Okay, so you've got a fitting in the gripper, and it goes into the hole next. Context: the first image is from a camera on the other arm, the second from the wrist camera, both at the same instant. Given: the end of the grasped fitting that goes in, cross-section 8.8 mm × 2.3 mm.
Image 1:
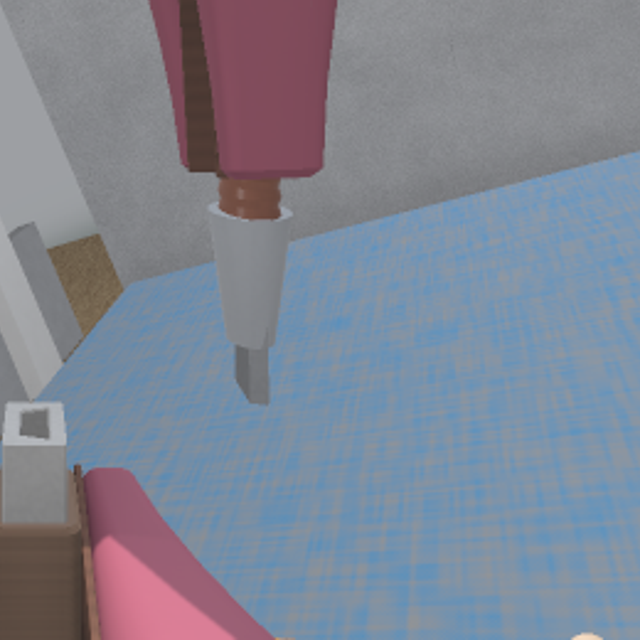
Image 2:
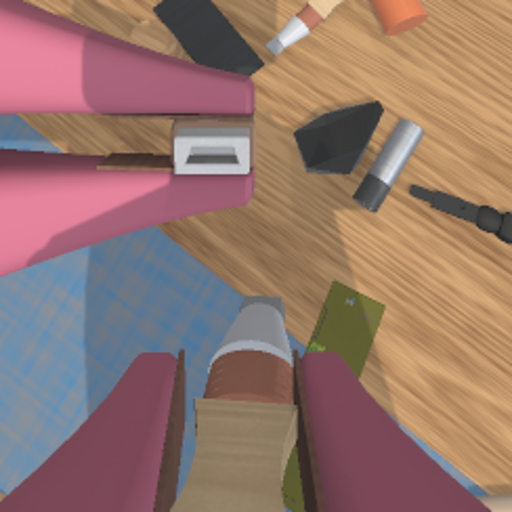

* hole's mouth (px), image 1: (34, 422)
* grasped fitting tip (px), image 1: (250, 391)
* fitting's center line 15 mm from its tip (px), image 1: (249, 278)
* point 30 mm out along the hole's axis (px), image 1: (34, 169)
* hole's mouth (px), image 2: (211, 155)
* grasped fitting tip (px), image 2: (263, 301)
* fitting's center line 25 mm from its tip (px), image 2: (251, 376)
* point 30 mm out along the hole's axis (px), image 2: (205, 209)
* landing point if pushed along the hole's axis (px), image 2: (262, 300)
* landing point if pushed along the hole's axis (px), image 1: (250, 396)
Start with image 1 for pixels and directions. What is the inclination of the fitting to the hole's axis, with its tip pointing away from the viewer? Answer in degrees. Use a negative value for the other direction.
+6
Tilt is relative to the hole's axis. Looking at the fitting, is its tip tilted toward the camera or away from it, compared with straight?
away
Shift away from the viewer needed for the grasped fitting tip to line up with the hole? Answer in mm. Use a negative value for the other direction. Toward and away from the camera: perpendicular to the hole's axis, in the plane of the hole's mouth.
-13.6
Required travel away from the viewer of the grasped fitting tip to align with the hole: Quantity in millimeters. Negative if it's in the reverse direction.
-13.6
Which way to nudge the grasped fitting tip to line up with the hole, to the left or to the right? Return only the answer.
left
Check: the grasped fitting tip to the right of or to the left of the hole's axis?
right
